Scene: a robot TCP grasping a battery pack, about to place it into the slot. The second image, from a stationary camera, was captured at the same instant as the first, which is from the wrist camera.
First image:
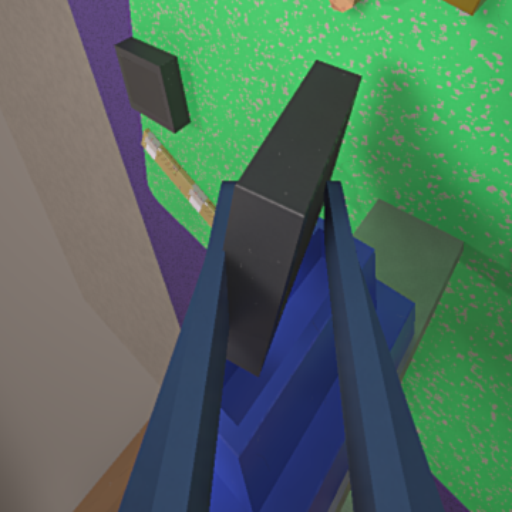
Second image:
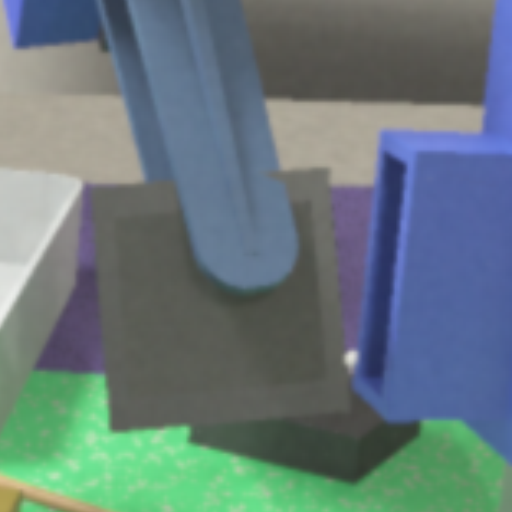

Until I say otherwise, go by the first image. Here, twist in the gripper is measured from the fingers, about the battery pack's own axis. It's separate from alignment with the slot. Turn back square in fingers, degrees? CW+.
-21°
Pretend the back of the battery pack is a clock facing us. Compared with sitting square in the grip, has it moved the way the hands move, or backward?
It has moved the way the hands move, 21°.
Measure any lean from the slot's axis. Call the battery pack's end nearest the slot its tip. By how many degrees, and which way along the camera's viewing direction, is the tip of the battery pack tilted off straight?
3° away from the camera
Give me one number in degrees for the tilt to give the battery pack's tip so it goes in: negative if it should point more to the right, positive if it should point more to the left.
-16°
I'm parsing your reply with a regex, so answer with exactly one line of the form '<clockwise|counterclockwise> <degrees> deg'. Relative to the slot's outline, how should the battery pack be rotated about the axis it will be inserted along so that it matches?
clockwise 18 deg
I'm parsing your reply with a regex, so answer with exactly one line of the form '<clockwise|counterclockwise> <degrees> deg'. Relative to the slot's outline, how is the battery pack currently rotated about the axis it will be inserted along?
counterclockwise 18 deg
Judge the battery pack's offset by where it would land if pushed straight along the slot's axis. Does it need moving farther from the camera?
No.
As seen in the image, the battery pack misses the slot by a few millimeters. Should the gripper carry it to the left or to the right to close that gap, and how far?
To the right, 1.5 mm
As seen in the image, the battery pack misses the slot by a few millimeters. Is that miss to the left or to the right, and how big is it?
To the left, 1.5 mm
